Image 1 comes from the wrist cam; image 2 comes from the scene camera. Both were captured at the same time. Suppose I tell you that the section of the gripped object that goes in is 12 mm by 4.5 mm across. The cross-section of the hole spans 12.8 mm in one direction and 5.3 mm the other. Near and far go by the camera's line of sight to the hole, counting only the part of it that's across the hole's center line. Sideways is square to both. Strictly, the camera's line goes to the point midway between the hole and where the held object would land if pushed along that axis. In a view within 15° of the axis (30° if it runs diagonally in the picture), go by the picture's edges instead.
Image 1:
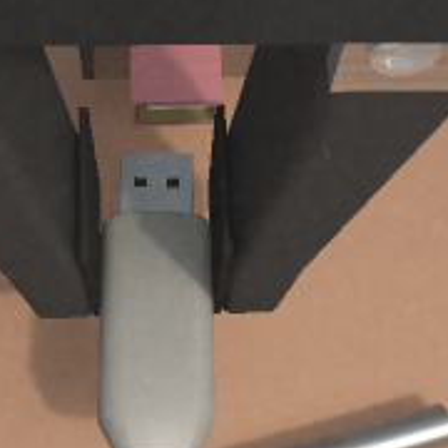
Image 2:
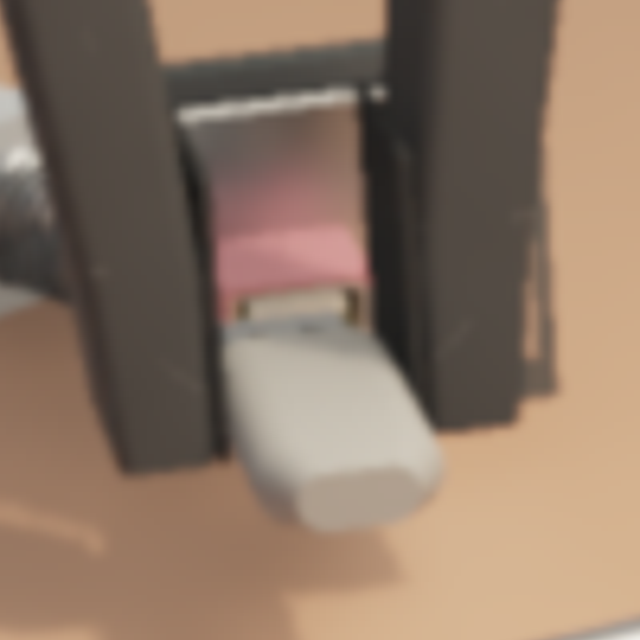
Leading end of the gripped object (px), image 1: (156, 158)
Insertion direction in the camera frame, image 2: [-0.19, -0.35, 0.92]
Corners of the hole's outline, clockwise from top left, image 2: (235, 302), (360, 286), (363, 336), (238, 352)
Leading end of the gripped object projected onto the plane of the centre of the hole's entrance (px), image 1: (155, 108)
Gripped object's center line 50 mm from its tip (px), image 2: (358, 494)
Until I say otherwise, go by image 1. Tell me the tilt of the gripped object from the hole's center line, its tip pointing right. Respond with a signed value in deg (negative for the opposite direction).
1
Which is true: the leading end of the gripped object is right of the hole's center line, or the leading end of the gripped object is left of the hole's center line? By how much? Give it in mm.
Left, 4 mm
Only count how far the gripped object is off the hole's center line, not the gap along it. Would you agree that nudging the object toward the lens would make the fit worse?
Yes
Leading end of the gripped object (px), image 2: (279, 337)
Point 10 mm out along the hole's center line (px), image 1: (178, 166)
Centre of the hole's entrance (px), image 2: (299, 319)
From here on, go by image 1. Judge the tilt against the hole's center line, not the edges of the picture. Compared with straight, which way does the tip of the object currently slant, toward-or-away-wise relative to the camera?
Away from the camera
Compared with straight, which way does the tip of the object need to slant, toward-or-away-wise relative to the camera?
Toward the camera
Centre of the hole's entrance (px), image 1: (176, 113)
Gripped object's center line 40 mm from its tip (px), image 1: (156, 389)
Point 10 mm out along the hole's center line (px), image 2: (317, 353)
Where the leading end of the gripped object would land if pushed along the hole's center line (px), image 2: (262, 305)
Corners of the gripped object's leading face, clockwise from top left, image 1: (120, 151), (193, 152), (192, 165), (121, 165)
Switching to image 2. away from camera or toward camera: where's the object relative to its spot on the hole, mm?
toward camera, 3 mm
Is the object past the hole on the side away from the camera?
No
